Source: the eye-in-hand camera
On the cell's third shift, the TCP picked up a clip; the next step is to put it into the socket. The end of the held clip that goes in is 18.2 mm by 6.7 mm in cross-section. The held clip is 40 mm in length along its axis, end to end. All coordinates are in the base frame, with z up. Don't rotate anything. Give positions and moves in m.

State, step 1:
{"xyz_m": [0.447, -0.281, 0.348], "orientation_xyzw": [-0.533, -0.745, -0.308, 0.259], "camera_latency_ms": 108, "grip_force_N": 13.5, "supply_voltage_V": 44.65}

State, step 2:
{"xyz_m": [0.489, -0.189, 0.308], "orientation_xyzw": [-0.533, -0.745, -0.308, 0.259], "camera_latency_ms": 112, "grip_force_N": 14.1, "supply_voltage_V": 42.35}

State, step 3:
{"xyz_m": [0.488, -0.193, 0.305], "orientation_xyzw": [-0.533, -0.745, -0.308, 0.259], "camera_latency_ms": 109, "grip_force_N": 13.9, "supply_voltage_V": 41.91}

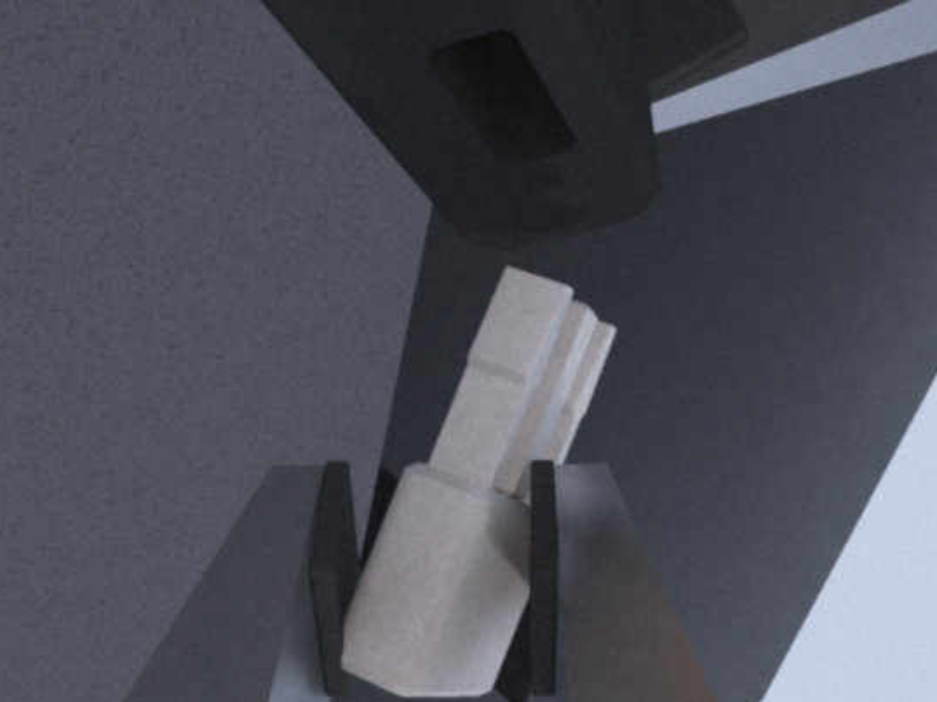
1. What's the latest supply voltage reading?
41.91 V
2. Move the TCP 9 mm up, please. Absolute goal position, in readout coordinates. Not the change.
[0.488, -0.193, 0.314]
